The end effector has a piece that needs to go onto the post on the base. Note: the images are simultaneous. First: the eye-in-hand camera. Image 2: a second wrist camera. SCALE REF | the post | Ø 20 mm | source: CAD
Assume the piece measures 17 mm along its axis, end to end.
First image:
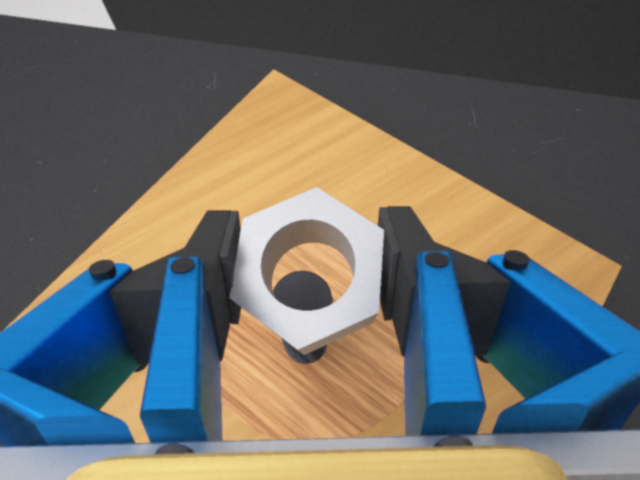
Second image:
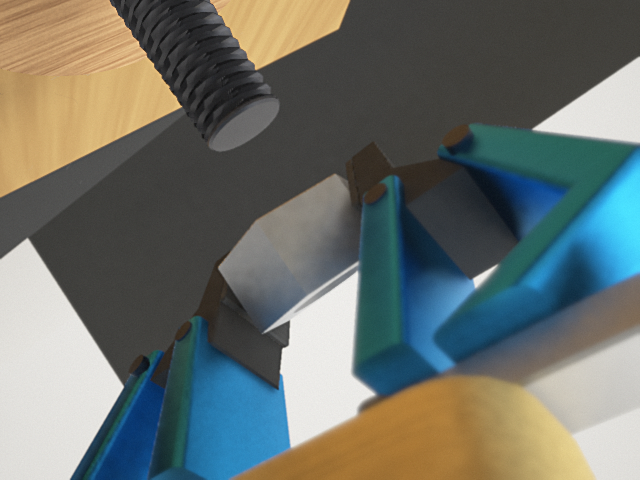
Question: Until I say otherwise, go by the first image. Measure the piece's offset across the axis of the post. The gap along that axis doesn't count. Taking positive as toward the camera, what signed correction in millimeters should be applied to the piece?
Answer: -3.0 mm
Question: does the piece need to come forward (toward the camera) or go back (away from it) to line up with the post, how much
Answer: back, 3.0 mm
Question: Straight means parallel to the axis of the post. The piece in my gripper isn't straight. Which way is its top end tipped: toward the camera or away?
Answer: Toward the camera.
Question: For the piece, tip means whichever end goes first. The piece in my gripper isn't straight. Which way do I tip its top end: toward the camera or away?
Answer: Away from the camera.
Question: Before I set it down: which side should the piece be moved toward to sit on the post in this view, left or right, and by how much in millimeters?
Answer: Left, 3.3 millimeters
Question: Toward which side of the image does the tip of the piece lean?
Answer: Right
